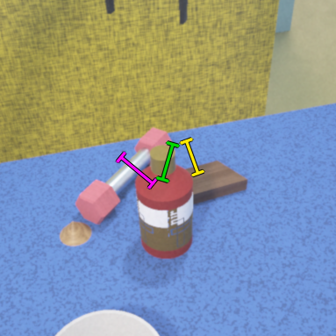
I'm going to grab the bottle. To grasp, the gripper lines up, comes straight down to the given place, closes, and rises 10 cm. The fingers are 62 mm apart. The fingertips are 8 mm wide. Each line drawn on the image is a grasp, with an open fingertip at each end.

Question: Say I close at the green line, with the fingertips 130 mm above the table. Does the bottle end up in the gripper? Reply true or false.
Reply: true
